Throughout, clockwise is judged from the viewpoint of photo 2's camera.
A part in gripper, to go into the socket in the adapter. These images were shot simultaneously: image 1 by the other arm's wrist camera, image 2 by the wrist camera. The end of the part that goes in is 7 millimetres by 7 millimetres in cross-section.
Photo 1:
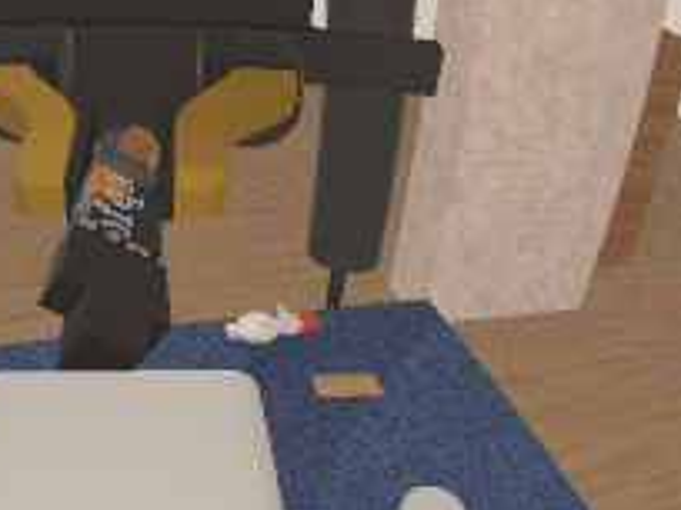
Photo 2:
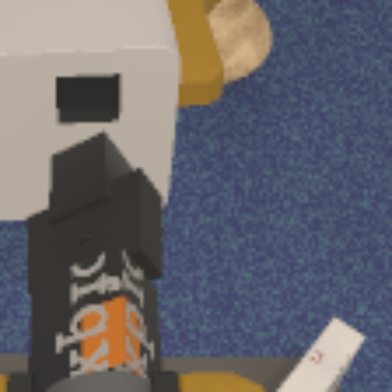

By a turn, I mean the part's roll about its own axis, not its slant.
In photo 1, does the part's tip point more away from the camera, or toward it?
Toward

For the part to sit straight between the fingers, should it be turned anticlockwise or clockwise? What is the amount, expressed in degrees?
31° clockwise
